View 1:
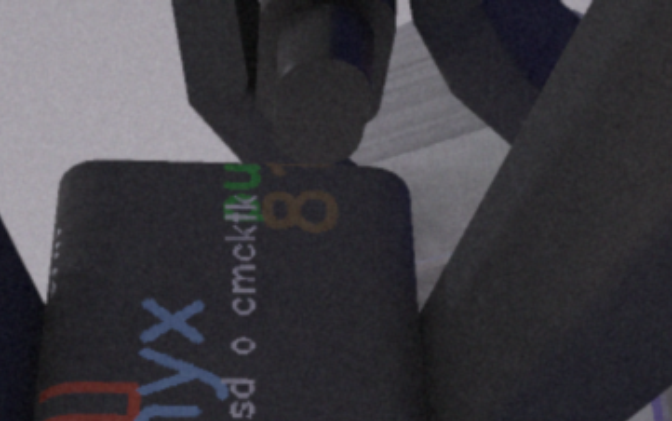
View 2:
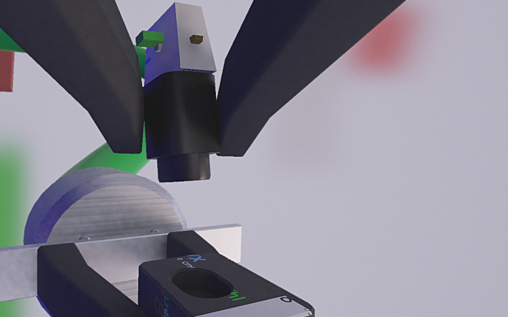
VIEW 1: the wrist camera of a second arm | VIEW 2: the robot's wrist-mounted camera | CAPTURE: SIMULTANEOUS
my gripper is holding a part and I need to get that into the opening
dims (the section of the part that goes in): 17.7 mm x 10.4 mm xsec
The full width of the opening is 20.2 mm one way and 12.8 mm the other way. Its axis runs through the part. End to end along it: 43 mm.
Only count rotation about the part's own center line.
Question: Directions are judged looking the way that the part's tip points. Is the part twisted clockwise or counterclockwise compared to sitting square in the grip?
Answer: Counterclockwise

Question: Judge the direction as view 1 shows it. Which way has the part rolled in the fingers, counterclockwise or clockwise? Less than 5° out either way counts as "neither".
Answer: Clockwise

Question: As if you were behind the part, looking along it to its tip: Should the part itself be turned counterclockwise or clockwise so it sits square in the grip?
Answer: Clockwise
